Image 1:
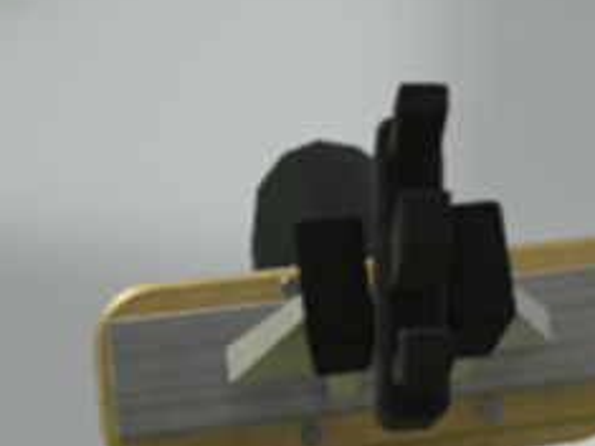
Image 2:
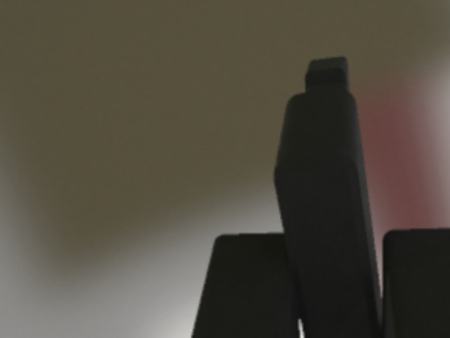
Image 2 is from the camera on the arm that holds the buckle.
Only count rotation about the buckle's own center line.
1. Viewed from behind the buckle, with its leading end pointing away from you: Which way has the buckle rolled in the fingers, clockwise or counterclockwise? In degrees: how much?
6° counterclockwise

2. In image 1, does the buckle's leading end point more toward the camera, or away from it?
toward
